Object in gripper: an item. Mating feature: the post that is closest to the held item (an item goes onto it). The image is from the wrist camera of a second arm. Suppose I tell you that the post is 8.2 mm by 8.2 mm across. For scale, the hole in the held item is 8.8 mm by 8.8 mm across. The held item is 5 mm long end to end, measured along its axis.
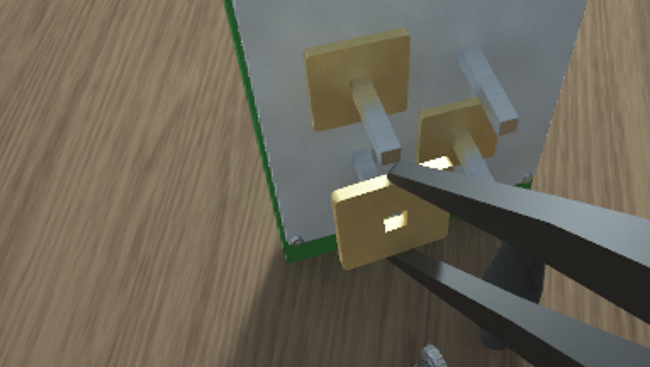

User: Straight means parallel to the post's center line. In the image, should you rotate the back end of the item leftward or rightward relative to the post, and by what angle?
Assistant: Leftward, 3°
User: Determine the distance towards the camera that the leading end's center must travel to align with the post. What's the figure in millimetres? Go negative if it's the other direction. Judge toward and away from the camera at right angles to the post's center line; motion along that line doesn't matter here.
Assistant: -7.7
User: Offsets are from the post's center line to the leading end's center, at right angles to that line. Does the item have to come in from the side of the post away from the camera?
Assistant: No
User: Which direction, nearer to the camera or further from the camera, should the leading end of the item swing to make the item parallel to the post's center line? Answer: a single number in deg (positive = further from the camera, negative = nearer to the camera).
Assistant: -1
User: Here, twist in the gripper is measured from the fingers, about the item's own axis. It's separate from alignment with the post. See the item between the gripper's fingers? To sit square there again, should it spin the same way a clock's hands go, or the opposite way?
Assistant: It should spin the same way as a clock's hands, by 3°.
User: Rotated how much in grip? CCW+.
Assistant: +3°
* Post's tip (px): (391, 156)
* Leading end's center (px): (391, 211)
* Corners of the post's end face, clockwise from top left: (381, 152), (401, 147), (400, 161), (381, 166)
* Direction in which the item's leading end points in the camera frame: [-0.38, -0.79, 0.48]
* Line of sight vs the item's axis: 56°
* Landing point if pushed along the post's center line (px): (367, 153)
